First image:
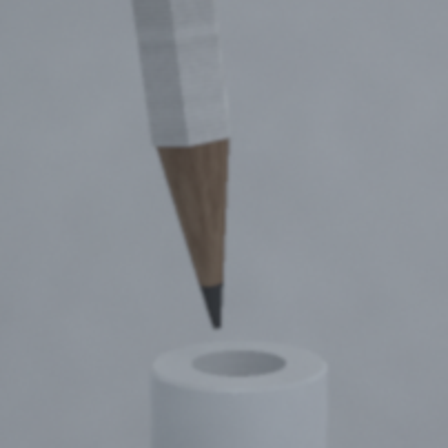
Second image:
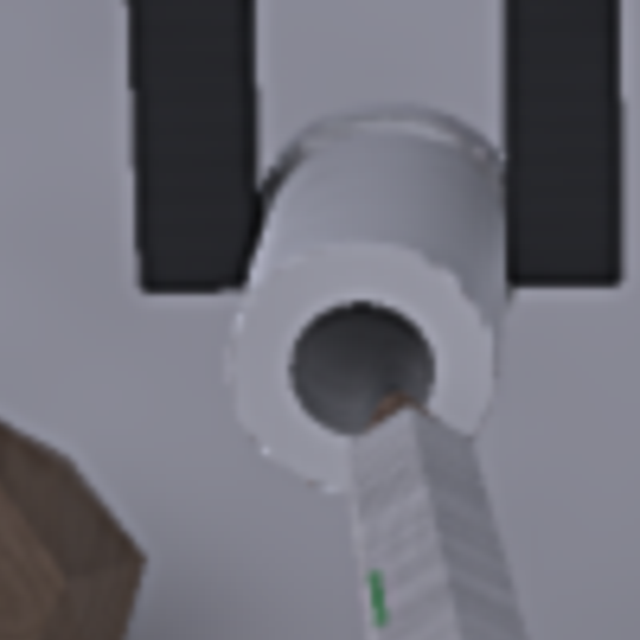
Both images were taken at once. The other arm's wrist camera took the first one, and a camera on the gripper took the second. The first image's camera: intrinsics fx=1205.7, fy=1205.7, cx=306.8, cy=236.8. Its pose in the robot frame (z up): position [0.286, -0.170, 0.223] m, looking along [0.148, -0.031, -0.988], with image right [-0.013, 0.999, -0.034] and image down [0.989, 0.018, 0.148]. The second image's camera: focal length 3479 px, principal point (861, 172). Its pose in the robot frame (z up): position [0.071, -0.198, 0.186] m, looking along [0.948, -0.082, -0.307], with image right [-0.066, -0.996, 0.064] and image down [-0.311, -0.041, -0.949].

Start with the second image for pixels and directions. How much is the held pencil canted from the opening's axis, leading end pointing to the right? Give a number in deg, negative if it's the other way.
-6
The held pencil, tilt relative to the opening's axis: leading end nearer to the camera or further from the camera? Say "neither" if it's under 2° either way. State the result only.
further
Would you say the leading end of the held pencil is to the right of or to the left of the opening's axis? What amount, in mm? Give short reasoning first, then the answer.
Leading end at (392, 391), opening at (362, 370)
Gap along the axis ≈ 4.1 mm
Pushed straight in, it lands at (396, 373)
Its miss has a component of 33.8 px to the right
Scale that way ≈ 13.15 px/mm
Offset = 33.8 / 13.15 = 2.6 mm
Final answer: right, 2.6 mm
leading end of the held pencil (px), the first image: (217, 328)
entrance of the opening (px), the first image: (239, 363)
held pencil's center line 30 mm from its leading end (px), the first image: (183, 70)
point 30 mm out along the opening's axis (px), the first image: (239, 104)
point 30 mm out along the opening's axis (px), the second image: (331, 519)
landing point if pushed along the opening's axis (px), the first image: (217, 362)
